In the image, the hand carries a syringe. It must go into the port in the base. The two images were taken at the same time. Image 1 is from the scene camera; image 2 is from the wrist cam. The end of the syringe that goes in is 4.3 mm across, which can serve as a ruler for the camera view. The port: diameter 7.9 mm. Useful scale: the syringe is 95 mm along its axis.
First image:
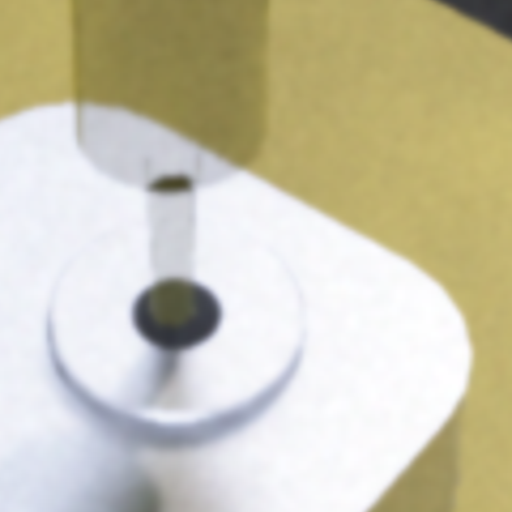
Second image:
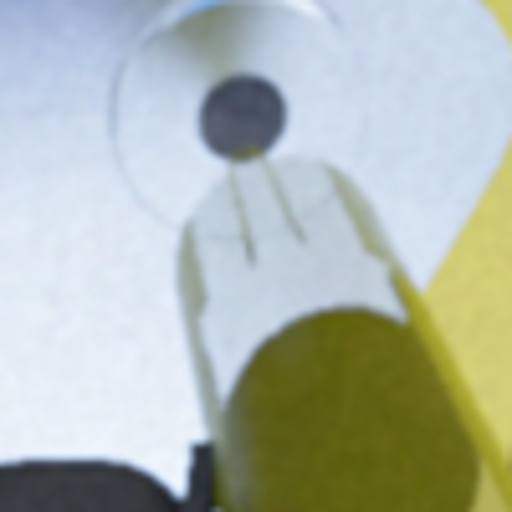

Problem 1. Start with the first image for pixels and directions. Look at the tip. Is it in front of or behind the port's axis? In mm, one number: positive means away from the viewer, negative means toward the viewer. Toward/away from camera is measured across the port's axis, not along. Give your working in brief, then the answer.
The first image: tip at [173, 311], port at [176, 314]
The second image: tip at [247, 167], port at [242, 118]
Let g be the gap along the axis, d the offset away from the first image's camera, and s the offset to the right in the first image
s ≈ -0.3 mm
In the first image it looks 0.2 mm out along the axis: 0.62 g + 0.78 d = 0.2
In the second image it looks 3.7 mm out along the axis: 0.44 g - 0.88 d + 0.18 s = 3.7
Solving: g = 3.5 mm, d = -2.5 mm
Answer: -2.5
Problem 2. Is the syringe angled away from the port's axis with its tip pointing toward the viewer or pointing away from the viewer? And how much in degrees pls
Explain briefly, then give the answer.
Tip at [173, 311]
30 mm back along its center line: [169, 33]
If it were straight, that would be at [172, 69]
The difference has a component of 38.0 px away from the viewer
At about 9.54 px/mm, that's 38.0 / 9.54 = 4.0 mm
Its tail end leans asin(4.0 / 30) = 8° that way, so its tip points toward the viewer
Answer: toward, 8°
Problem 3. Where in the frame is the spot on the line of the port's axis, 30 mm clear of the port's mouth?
[176, 74]
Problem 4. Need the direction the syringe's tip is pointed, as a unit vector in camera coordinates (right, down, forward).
[0.01, 0.75, 0.66]
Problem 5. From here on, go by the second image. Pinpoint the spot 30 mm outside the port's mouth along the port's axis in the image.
[304, 317]
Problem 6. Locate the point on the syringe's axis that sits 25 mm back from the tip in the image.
[291, 293]
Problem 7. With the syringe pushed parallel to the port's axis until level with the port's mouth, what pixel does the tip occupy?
[241, 147]
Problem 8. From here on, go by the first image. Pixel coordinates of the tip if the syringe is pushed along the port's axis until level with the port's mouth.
[173, 337]
